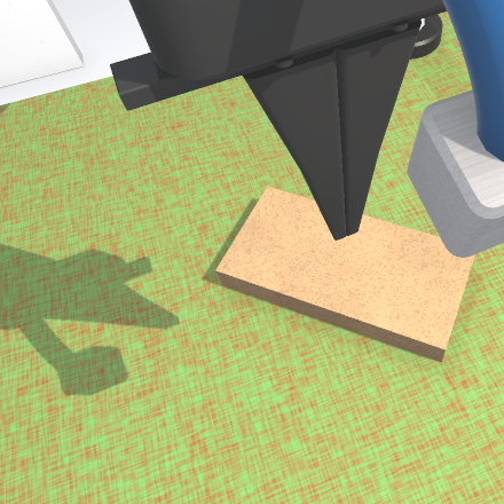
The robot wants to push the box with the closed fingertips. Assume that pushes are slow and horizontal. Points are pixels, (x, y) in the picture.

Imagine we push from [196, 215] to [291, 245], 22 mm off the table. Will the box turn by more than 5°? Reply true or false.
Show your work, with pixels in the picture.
In the picture, it goes mostly right.
The center of mass is at [347, 267]. Projected to the push's height, it's at [347, 262].
The push's line passes through the center of mass.
Pushing right, through the center of mass, slides it with almost no turn.
Answer: false
